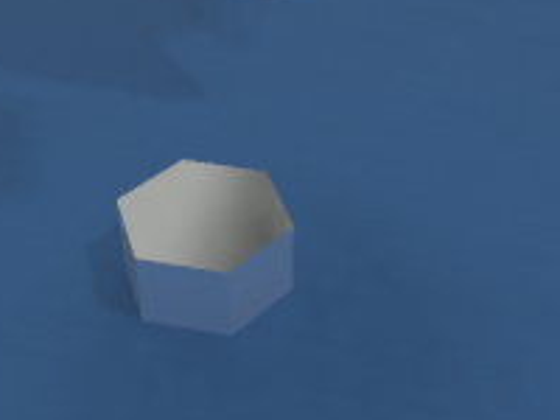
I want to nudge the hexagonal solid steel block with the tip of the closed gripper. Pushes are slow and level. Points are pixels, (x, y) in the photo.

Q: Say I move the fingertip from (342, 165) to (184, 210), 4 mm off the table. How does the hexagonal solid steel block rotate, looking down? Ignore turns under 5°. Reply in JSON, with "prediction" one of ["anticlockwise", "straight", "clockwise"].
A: {"prediction": "anticlockwise"}
